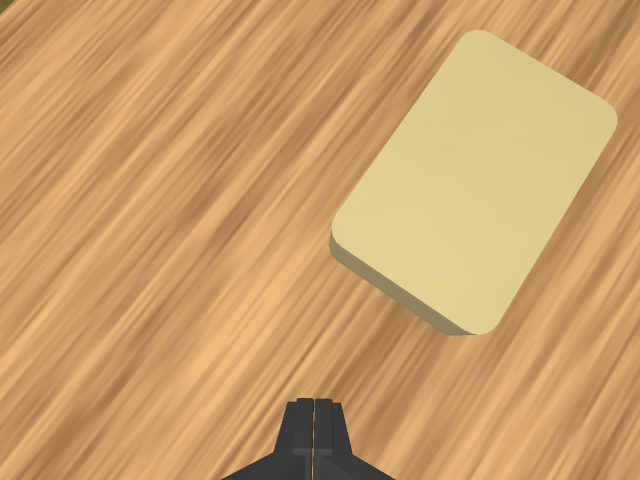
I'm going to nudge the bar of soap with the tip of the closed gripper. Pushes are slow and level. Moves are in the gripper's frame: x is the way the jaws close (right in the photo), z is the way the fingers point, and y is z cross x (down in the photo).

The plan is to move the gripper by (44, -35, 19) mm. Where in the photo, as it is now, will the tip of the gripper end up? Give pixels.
(469, 279)

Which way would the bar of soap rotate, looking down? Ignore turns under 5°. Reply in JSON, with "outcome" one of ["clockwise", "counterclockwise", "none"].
{"outcome": "counterclockwise"}
